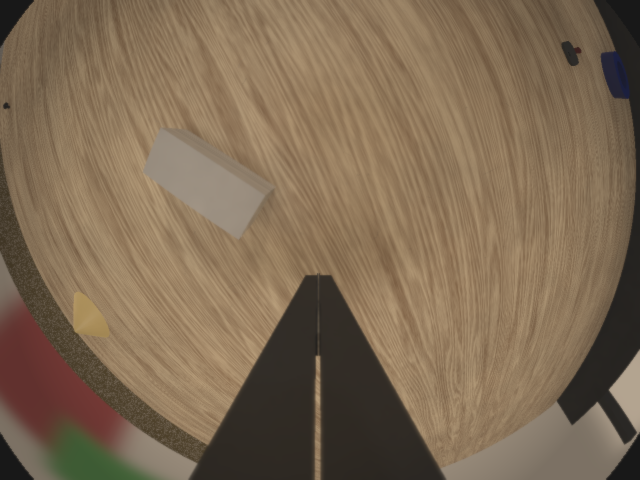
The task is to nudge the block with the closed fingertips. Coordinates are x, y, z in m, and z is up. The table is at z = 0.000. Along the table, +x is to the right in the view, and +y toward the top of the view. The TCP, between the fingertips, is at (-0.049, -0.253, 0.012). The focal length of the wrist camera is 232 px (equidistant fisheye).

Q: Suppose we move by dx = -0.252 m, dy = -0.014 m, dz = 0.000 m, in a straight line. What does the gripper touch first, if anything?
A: Nothing

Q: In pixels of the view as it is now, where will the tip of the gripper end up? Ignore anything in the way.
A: (60, 276)
